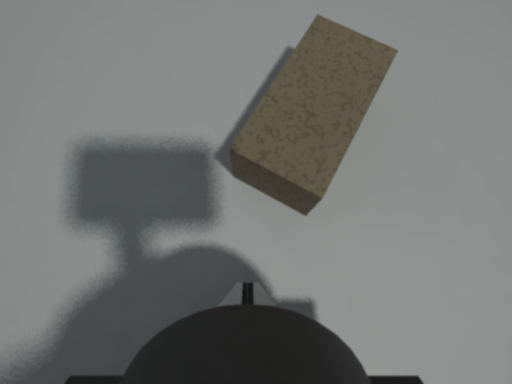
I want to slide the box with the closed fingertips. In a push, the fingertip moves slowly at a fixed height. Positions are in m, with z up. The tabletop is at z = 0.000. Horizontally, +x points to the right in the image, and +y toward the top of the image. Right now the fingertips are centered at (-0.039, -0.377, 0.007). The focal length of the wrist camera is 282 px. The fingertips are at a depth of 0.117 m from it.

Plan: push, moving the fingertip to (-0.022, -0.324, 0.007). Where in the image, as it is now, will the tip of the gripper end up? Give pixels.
(284, 179)

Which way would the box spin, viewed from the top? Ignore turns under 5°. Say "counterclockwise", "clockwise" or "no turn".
no turn

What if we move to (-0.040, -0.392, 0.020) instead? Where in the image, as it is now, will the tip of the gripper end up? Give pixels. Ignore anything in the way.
(245, 346)

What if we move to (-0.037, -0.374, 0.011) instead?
(253, 292)

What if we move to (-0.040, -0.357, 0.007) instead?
(246, 249)

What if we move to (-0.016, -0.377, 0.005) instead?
(302, 297)

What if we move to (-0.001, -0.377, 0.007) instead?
(340, 297)
